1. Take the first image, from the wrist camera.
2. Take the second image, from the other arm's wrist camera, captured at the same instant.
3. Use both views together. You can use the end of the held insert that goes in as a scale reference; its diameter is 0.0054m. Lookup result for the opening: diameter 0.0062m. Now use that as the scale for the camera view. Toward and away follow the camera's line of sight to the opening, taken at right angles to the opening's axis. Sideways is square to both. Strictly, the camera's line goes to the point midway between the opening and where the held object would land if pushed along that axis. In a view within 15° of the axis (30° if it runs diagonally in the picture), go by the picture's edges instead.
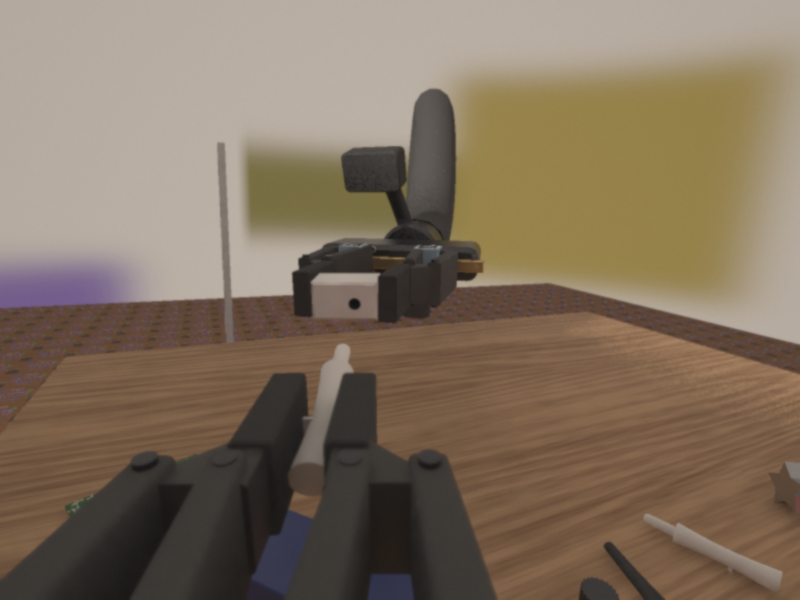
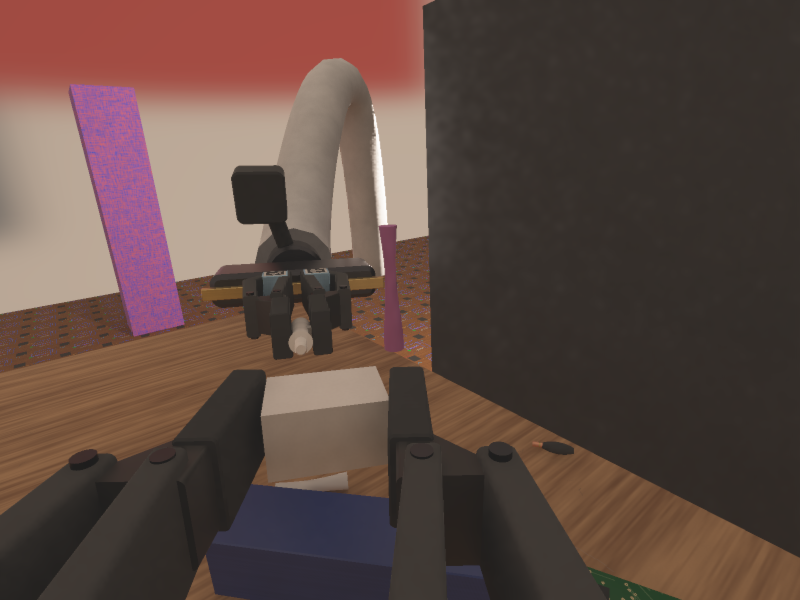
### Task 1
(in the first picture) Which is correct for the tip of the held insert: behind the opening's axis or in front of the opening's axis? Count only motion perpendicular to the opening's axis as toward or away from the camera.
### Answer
Behind

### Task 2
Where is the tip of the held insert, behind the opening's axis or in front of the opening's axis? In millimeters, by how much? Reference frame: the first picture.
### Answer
Behind, 1.8 mm

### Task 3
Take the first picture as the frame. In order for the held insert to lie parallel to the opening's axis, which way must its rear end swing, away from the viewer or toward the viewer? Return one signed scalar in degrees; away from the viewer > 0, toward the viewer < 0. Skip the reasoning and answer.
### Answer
-8.4

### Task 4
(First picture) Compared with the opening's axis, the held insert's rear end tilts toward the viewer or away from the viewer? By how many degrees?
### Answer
Away, 8.4°

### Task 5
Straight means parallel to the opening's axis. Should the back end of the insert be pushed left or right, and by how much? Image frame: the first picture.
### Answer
Left, 4.1°

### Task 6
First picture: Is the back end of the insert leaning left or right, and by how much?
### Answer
Right, 4.1°
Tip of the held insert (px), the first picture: [343, 348]
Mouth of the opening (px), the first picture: [354, 304]
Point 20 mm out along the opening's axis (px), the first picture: [349, 315]
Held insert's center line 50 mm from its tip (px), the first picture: [319, 444]
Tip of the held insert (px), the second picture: [300, 349]
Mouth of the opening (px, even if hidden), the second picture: [308, 403]
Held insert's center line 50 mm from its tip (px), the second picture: [300, 330]
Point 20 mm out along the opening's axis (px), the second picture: [307, 376]
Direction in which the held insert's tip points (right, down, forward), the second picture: [0.23, 0.09, -0.97]
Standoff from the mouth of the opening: 53.3 mm
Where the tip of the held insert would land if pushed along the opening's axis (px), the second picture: [302, 413]
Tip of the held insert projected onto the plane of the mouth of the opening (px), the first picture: [358, 309]

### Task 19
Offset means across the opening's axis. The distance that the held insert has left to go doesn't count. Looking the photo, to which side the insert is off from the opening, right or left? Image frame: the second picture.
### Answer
Left
